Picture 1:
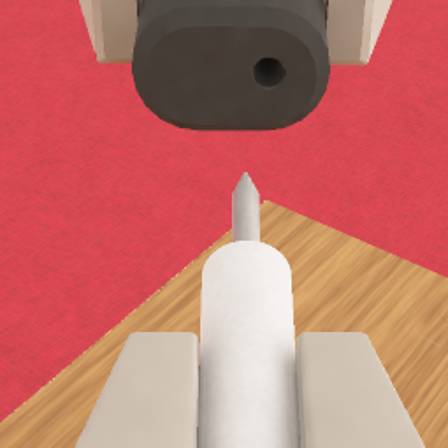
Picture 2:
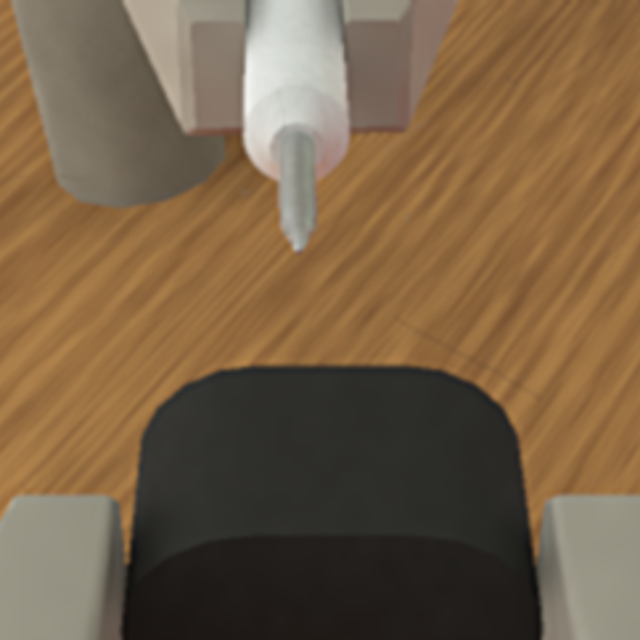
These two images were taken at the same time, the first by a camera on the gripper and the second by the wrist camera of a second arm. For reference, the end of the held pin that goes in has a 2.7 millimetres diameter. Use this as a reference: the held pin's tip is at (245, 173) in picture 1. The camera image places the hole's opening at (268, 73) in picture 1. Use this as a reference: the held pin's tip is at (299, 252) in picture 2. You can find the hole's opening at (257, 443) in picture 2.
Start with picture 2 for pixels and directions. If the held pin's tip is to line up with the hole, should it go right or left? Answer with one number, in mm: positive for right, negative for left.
-2.5

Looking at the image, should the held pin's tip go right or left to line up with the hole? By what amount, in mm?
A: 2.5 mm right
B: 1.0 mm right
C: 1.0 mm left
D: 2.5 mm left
D

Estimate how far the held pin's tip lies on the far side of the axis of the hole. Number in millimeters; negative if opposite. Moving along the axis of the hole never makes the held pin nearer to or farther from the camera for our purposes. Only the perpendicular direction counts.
0.3

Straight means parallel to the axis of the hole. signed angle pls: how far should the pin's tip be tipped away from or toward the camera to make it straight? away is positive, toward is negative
+2°

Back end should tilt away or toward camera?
toward
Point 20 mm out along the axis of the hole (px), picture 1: (269, 164)
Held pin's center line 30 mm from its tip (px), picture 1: (247, 375)
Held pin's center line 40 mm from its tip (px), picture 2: (293, 6)
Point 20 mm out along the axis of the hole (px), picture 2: (263, 257)
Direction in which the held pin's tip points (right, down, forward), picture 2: [0.02, 0.71, -0.70]
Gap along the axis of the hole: 21.2 mm
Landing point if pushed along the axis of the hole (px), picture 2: (298, 448)
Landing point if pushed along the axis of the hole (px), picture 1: (246, 76)

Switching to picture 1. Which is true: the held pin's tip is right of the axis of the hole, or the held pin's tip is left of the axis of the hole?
Left

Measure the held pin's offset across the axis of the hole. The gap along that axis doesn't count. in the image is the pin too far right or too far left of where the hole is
too far left

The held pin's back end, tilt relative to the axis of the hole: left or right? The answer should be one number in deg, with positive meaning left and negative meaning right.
-1

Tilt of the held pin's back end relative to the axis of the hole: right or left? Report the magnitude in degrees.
Right, 1 degree
